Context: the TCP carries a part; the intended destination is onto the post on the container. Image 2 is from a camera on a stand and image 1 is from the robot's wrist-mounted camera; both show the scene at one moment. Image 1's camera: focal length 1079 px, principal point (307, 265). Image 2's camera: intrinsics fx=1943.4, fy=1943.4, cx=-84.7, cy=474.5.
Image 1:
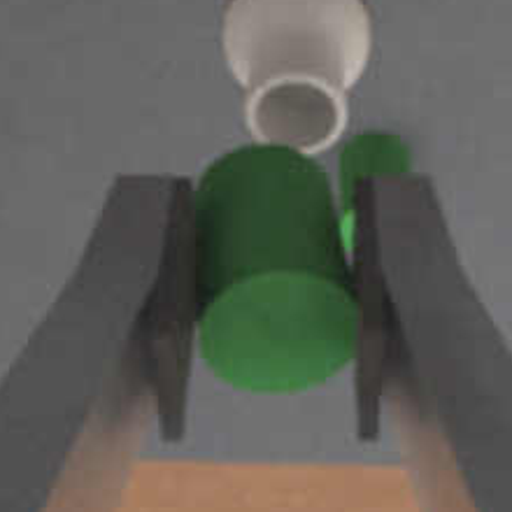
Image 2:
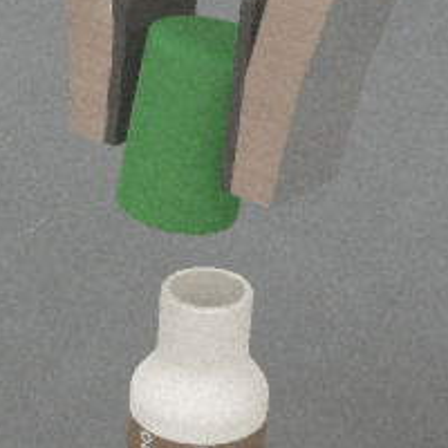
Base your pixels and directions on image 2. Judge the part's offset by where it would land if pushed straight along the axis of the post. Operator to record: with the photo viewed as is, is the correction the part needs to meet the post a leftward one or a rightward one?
Rightward

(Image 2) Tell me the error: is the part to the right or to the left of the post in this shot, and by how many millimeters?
To the left, 5.5 millimeters

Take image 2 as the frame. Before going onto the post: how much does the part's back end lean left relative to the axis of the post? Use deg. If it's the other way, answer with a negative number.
-8

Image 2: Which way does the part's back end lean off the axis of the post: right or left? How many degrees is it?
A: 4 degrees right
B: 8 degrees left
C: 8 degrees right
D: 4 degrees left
C
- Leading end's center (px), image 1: (262, 202)
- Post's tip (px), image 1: (296, 116)
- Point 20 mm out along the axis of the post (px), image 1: (295, 213)
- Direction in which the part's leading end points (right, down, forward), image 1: [-0.11, -0.62, 0.78]
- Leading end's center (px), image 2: (175, 205)
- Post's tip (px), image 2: (207, 288)
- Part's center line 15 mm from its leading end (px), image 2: (196, 112)
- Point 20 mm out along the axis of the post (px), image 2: (216, 168)
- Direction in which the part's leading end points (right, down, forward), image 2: [-0.12, 0.81, 0.57]
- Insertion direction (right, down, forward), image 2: [0.02, 0.82, 0.57]
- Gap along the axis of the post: 13.7 mm
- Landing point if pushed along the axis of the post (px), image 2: (170, 287)
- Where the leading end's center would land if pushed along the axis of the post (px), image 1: (265, 137)

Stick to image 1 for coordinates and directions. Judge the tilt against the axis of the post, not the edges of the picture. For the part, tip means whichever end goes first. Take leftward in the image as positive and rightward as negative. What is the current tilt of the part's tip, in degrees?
6°

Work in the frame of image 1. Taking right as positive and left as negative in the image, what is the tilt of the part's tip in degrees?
-6°

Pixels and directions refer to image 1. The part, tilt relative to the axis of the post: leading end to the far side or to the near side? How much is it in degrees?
6 degrees to the far side
